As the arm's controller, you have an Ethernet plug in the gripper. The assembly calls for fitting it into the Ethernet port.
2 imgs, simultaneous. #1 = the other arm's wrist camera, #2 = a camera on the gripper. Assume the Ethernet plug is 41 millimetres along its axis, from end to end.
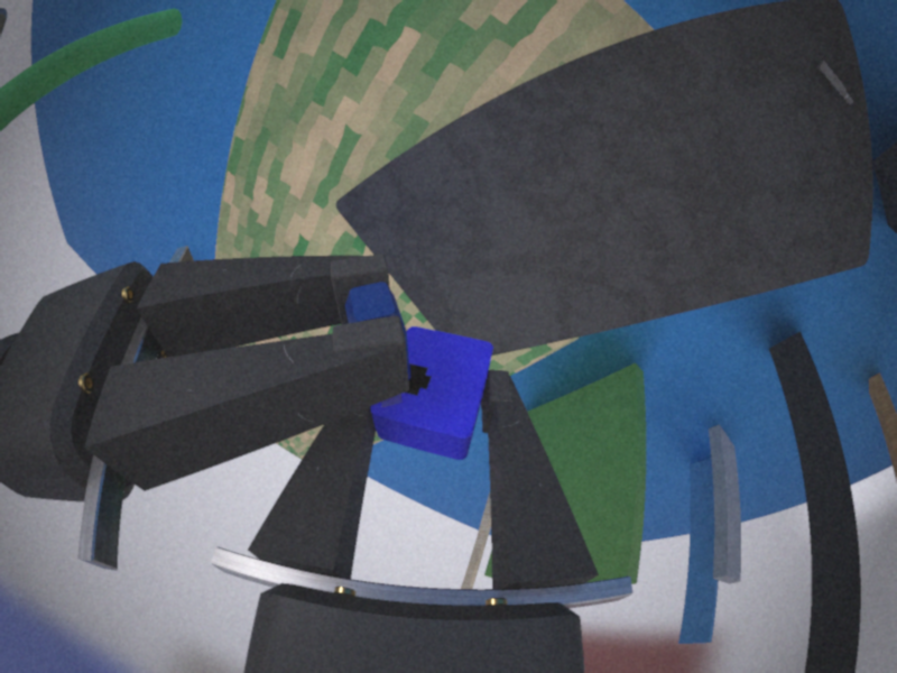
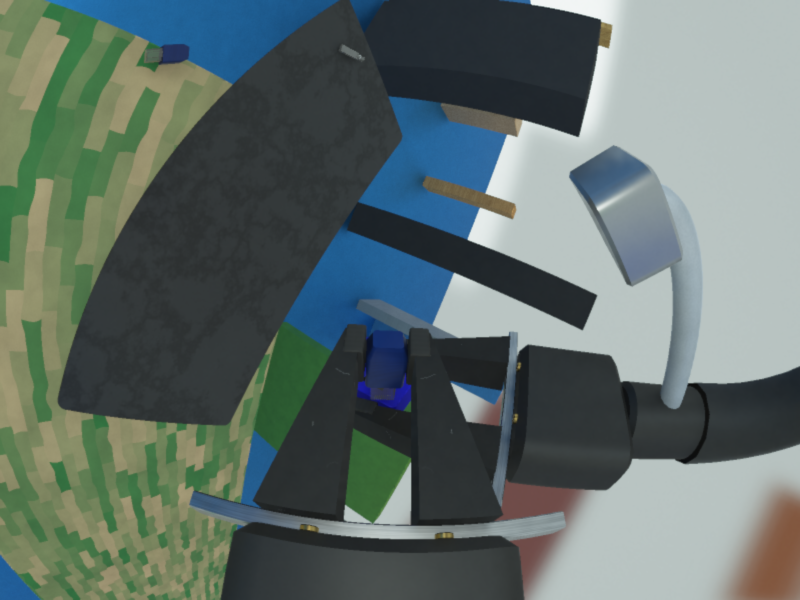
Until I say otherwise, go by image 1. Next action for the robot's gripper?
Tilt the Ethernet plug's tail end 2° away from the camera, pivoting on its tip. Twist it 34° clockwise, as seen from its tail end. Shift the Ethernet plug 8.7 mm right and 4.4 mm away from the camera. Then guide it straight in.
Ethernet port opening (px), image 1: (412, 378)
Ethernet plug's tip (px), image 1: (388, 390)
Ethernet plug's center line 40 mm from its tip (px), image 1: (371, 302)
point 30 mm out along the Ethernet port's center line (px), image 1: (409, 314)
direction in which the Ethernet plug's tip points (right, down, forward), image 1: [-0.02, 0.65, 0.76]
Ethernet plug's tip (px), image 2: (381, 394)
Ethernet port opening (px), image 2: (375, 380)
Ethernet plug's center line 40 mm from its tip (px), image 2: (388, 340)
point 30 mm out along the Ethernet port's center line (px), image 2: (376, 340)
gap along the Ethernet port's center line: 0.7 mm
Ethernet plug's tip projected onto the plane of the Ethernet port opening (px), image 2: (381, 395)
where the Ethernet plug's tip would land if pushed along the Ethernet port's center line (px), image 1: (388, 392)
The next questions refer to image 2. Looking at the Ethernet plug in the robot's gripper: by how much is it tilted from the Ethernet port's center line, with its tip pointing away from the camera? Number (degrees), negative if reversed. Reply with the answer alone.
1
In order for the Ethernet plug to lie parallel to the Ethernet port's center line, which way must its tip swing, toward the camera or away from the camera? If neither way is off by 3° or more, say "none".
none
